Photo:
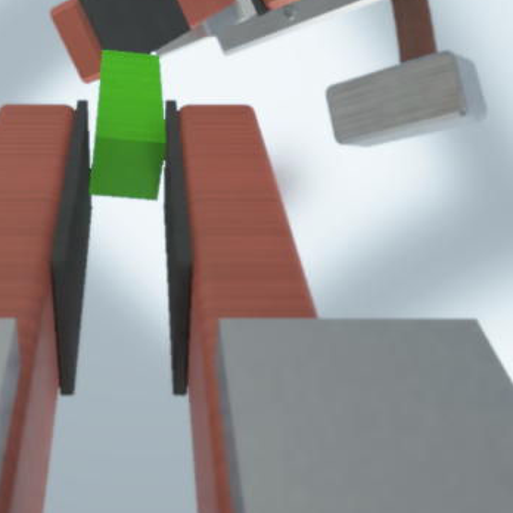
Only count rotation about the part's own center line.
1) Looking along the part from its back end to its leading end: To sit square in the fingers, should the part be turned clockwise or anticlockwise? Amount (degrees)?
6° anticlockwise

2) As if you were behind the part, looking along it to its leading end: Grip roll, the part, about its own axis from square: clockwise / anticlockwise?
clockwise

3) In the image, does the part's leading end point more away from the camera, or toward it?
away
